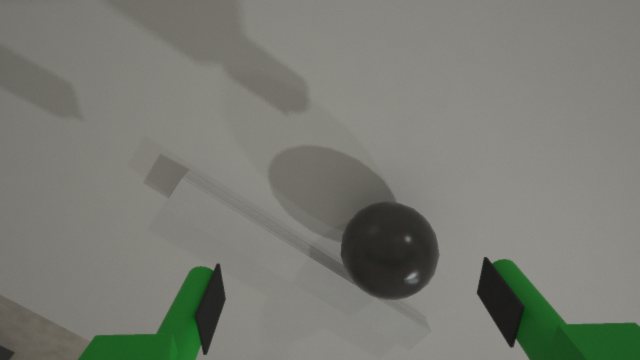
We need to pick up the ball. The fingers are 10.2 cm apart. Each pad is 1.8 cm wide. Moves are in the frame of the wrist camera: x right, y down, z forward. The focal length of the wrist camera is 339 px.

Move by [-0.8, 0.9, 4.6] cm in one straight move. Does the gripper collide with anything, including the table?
Yes.
